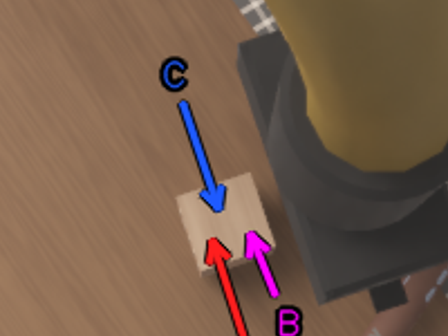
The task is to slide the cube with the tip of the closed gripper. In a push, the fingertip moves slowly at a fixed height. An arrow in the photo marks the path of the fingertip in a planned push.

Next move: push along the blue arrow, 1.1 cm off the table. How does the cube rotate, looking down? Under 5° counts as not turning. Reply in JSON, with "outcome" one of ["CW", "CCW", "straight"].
{"outcome": "straight"}
